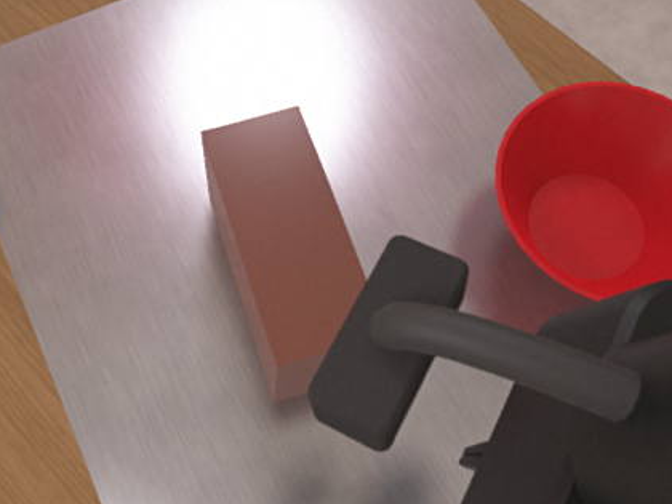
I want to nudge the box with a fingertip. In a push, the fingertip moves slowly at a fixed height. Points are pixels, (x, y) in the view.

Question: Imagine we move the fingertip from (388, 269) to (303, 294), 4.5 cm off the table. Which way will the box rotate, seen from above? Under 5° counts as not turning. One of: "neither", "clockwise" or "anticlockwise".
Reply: clockwise
